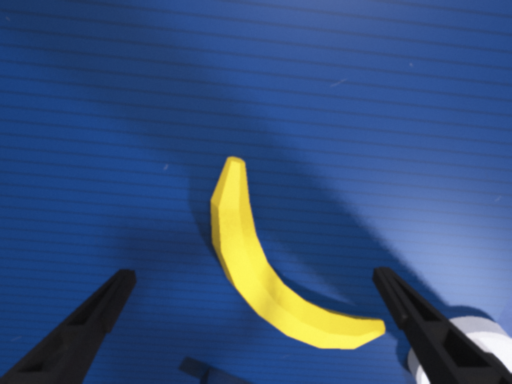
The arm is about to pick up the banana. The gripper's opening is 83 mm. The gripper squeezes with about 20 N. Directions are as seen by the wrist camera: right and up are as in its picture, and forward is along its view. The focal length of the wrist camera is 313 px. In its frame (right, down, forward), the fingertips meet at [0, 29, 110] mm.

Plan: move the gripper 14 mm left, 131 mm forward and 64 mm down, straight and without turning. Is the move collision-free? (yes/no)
no

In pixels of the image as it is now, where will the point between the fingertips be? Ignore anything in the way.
[237, 312]

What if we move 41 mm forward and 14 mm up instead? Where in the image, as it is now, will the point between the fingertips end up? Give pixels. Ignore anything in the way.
[255, 222]

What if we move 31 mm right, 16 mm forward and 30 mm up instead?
[332, 188]
